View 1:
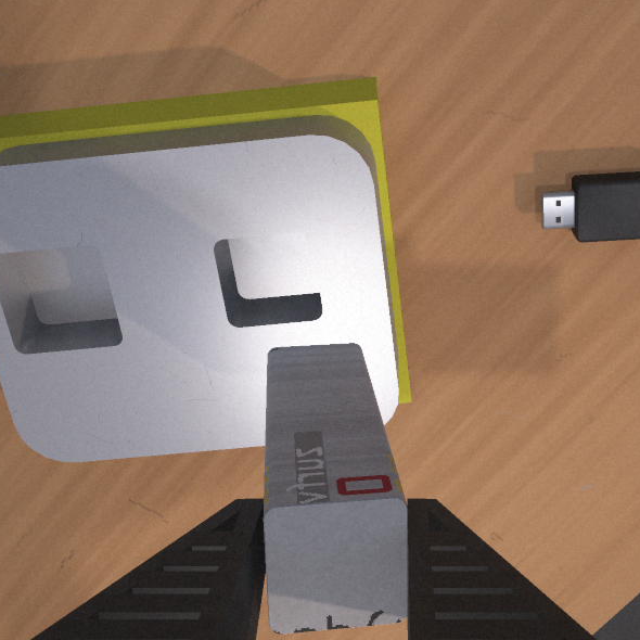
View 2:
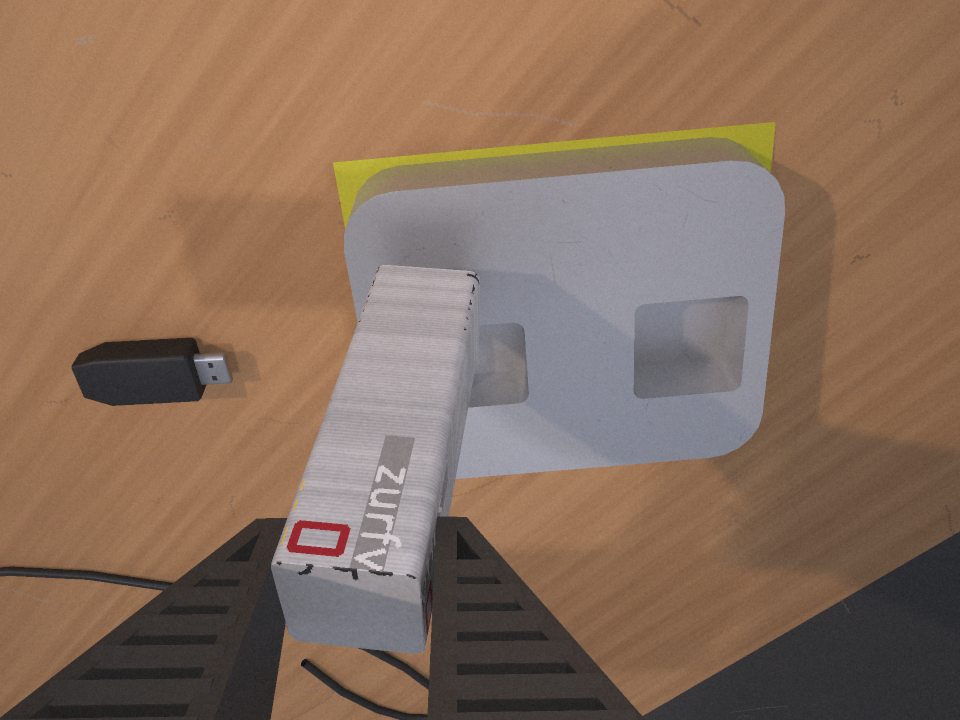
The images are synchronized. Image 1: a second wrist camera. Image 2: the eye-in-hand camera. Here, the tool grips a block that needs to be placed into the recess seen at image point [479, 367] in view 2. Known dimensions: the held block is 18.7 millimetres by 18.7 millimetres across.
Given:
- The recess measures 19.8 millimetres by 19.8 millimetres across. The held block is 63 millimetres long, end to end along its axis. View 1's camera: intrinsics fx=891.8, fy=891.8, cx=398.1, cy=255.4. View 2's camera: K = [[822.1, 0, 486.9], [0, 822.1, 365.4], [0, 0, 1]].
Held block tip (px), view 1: (316, 389)
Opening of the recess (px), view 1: (269, 280)
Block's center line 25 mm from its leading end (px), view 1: (322, 442)
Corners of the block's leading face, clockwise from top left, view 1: (266, 347), (362, 342), (364, 429), (271, 435)
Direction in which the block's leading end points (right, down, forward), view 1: [-0.13, -0.22, 0.97]
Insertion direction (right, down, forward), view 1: [0.00, -0.40, 0.92]
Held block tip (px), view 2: (429, 309)
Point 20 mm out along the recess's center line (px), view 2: (481, 423)
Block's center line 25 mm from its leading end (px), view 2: (404, 403)
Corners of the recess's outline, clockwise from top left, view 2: (426, 330), (523, 321), (529, 402), (437, 410)
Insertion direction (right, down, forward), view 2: [-0.03, -0.52, 0.85]
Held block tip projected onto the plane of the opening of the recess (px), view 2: (431, 284)
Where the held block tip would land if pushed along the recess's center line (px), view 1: (320, 362)
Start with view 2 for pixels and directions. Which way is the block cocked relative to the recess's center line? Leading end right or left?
Right
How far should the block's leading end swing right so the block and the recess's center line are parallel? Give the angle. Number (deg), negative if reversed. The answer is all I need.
-7
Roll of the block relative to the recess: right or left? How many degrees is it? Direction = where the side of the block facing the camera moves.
6 deg right
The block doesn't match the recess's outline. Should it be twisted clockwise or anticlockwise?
anticlockwise
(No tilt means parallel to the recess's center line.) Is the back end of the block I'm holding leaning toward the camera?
No.
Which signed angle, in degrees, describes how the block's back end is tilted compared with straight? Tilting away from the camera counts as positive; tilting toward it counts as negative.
+10°
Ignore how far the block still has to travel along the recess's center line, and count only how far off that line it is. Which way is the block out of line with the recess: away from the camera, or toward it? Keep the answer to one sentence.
It is out of line toward the camera.
